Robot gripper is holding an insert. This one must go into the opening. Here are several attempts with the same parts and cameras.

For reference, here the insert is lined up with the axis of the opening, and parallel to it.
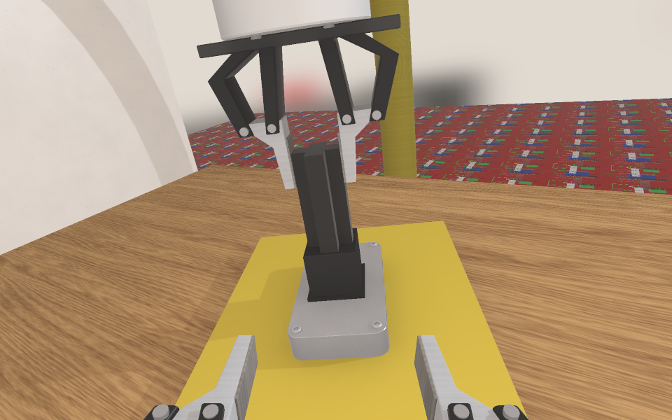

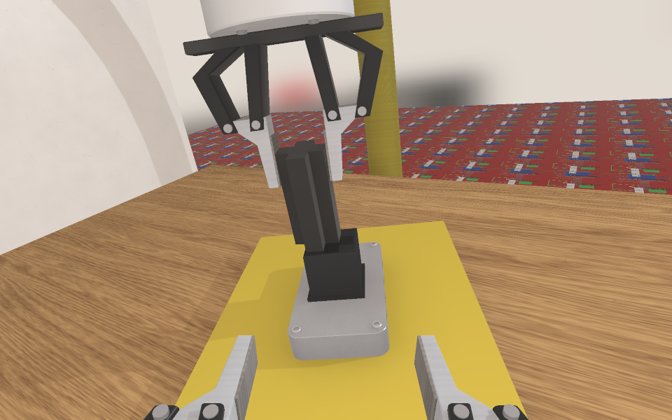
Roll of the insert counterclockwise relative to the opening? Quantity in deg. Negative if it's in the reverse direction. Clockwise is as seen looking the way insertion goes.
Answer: -5
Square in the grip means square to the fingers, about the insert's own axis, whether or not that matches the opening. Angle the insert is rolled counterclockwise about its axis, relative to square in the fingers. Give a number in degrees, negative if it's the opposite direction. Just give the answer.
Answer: -7
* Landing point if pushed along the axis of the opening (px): (319, 241)
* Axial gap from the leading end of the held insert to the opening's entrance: 2 mm

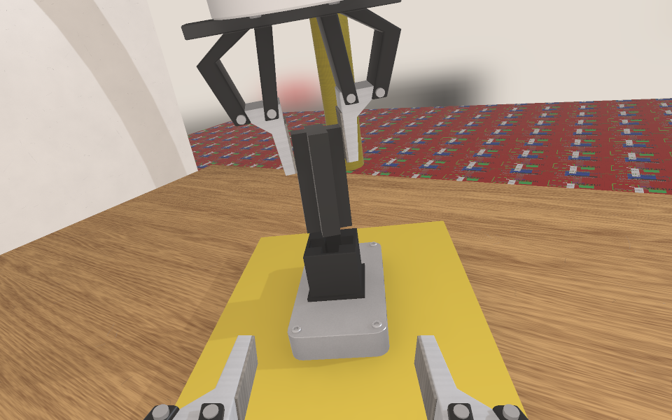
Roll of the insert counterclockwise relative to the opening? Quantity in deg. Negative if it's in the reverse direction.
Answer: 13
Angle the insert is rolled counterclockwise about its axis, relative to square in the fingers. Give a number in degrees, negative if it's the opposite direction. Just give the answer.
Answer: 0
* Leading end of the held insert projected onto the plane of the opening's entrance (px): (331, 241)
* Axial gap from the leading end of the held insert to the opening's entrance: 11 mm

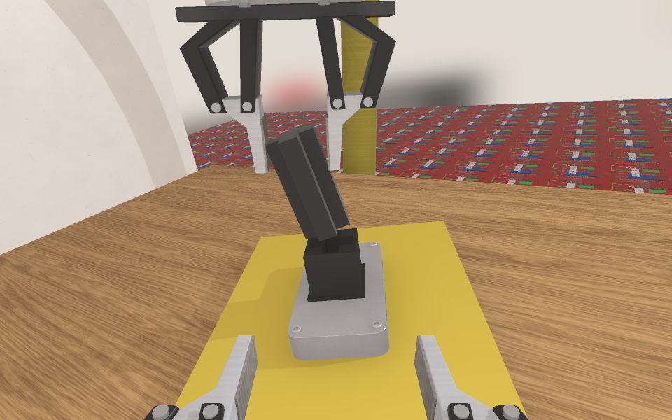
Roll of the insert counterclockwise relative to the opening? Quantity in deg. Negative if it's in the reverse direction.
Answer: 6
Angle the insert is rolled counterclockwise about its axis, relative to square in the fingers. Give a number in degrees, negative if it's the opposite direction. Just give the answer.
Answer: 0
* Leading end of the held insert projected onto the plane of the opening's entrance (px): (330, 246)
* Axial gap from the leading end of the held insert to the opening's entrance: 12 mm

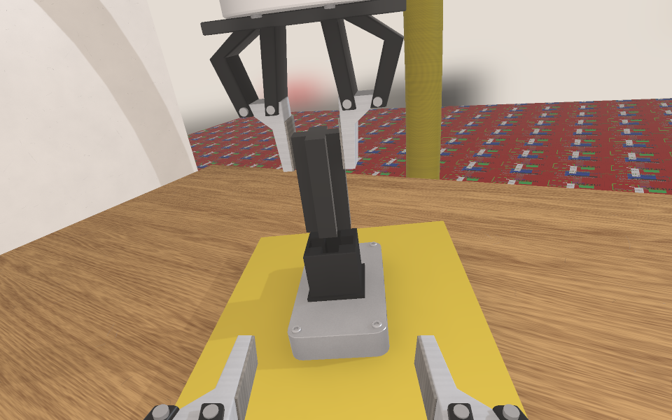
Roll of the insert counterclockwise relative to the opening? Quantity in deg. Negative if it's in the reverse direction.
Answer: 2
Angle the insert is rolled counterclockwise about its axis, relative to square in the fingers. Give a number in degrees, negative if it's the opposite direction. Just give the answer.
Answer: 8
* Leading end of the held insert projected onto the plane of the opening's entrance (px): (331, 238)
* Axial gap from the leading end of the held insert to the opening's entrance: 9 mm

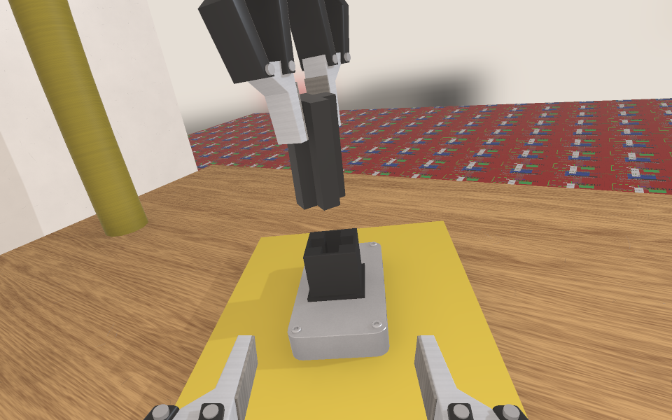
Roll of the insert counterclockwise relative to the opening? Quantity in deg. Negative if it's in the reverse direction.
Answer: 33
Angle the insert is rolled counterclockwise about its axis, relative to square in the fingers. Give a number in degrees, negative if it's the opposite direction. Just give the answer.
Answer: -31
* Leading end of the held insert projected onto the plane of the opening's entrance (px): (328, 241)
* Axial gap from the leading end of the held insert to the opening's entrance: 28 mm

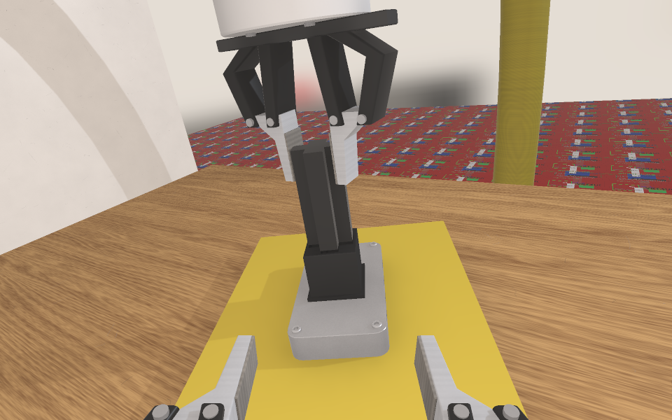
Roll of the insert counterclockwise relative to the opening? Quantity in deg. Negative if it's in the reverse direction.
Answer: 0
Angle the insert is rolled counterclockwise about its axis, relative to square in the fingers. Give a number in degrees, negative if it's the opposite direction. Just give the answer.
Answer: 25
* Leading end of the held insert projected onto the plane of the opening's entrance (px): (331, 241)
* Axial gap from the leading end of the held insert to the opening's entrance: 2 mm

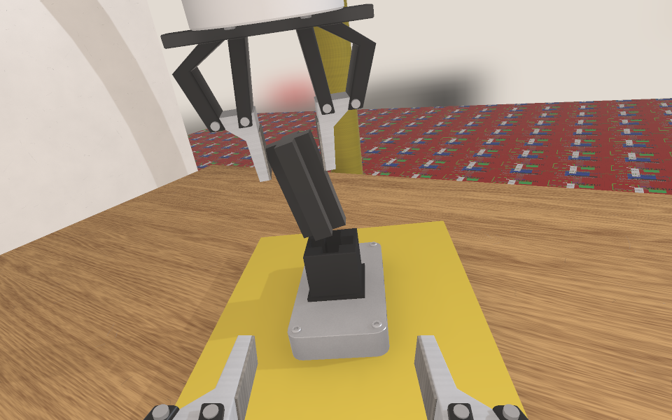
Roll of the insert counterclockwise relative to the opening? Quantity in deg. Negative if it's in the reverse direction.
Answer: 2
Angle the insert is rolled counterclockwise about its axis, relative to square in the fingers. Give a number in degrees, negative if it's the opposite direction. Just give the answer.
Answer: -9
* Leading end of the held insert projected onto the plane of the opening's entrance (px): (327, 239)
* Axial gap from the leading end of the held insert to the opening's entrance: 8 mm
